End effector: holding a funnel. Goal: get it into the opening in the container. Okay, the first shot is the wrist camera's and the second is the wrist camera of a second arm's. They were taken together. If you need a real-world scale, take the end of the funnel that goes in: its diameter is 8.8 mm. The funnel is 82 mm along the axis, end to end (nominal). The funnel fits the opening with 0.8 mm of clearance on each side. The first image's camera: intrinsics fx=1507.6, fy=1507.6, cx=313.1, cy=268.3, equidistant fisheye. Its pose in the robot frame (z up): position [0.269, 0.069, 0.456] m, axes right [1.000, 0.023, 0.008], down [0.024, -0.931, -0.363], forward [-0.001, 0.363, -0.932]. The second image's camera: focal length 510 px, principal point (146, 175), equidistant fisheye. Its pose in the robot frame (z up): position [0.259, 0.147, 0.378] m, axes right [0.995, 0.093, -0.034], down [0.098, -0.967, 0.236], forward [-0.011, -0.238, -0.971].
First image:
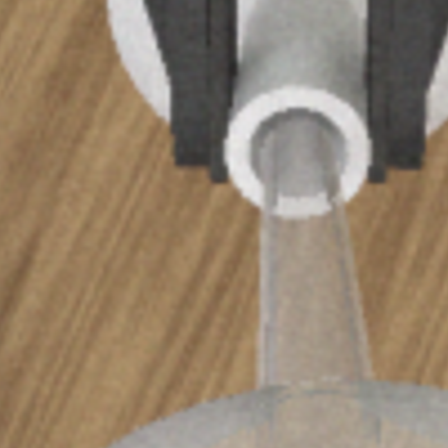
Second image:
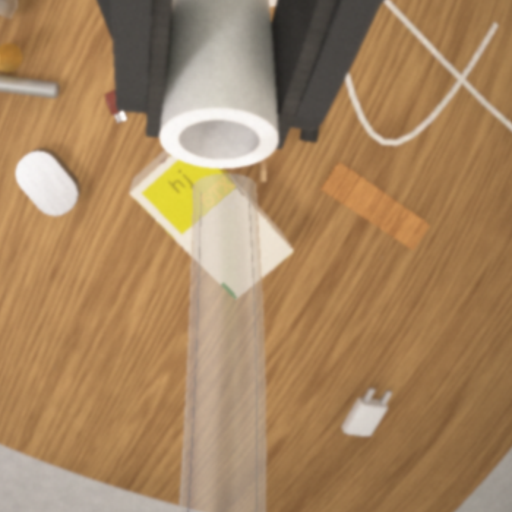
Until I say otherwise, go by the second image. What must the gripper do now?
Tilt the funnel's back end 3 degrees left, pivoting on its tip. Shift the funnel 0.8 mm left and 4.0 mm to the far side. Then slide it straight in.
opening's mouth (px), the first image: (297, 153)
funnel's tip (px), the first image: (298, 151)
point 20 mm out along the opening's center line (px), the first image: (294, 245)
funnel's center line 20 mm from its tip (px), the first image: (305, 248)
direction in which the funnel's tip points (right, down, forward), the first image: [-0.04, -0.48, 0.87]
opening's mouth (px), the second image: (219, 141)
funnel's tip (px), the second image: (224, 187)
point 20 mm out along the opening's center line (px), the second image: (212, 297)
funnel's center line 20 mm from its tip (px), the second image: (226, 368)
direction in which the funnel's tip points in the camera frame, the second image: [0.04, -0.90, 0.44]
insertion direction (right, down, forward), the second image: [0.09, -0.90, 0.43]
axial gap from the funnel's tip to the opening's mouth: 8.2 mm
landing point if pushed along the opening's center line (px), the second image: (225, 125)
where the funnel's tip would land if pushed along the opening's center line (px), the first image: (300, 117)
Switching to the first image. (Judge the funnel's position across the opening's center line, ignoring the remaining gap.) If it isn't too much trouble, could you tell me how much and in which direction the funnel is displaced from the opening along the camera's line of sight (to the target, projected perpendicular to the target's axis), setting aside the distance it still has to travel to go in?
4.0 mm toward the camera
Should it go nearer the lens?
No
